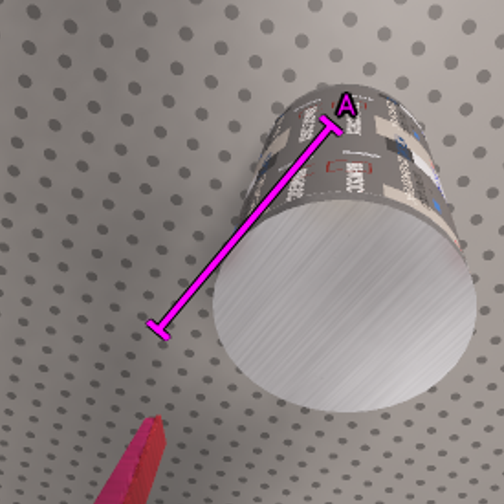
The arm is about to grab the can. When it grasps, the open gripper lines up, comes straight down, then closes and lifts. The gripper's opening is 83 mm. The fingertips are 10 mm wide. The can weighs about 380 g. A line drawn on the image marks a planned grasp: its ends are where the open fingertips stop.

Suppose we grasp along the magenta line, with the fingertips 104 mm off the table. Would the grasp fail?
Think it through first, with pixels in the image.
Open fingertips: (158, 330) and (331, 125)
Way in: clear.
The fingers overlap it by 6 mm from their tips.
They meet a corner or a slope.
That's too steep for friction to hold.
Answer: Yes
